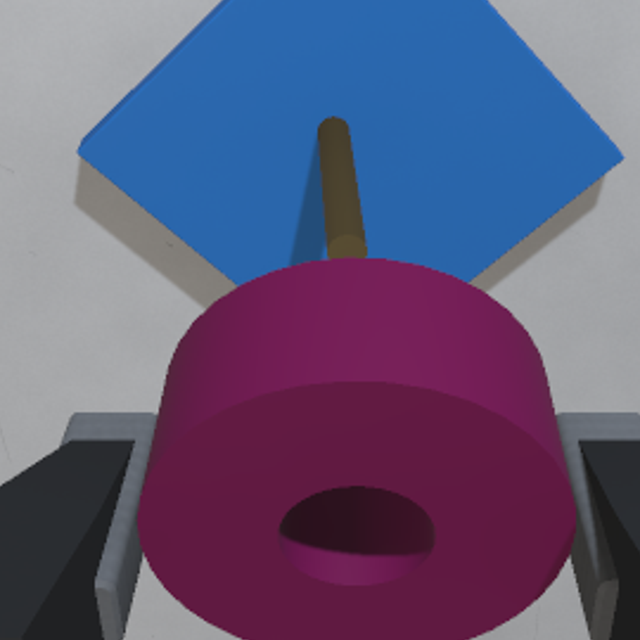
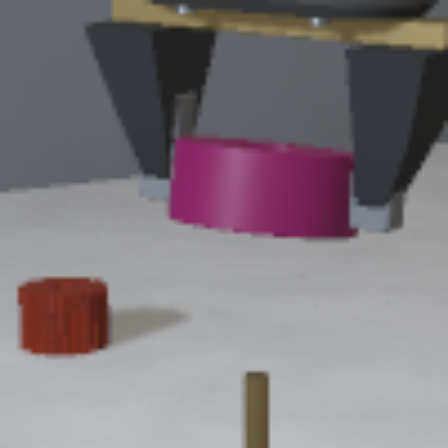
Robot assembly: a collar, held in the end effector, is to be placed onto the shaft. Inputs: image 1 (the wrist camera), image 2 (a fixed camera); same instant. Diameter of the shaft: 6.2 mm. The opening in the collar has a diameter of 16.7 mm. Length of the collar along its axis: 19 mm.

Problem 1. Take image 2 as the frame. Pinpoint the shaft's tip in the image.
(256, 374)
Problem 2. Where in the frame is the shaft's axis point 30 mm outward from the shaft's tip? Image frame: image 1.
(360, 370)
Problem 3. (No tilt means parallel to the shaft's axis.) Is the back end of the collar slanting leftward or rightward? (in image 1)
It slants leftward.
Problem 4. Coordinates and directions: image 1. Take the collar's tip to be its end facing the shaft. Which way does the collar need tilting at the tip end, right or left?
Left
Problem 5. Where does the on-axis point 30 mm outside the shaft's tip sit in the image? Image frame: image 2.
(257, 255)
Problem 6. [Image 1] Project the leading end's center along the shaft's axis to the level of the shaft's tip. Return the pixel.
(340, 252)
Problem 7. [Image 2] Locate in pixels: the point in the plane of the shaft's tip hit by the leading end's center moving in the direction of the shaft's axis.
(259, 375)
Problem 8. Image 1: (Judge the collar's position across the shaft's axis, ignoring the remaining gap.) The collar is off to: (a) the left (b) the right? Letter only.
a
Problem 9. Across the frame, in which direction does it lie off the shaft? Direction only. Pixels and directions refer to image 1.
left
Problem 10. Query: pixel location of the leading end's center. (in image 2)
(261, 226)
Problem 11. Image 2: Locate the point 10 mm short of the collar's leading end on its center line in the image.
(266, 184)
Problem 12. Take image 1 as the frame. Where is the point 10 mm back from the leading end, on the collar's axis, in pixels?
(356, 471)
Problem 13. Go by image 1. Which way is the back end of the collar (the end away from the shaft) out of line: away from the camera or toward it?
Away from the camera
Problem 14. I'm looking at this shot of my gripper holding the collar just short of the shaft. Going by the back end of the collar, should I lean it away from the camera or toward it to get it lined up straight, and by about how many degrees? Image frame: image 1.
Toward the camera, 7°
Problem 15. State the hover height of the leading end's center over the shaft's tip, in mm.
37.4 mm
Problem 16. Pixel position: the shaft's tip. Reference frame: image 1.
(347, 252)
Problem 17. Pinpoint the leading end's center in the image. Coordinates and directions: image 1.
(356, 407)
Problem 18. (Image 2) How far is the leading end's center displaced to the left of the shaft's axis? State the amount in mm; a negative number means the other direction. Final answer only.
-0.9
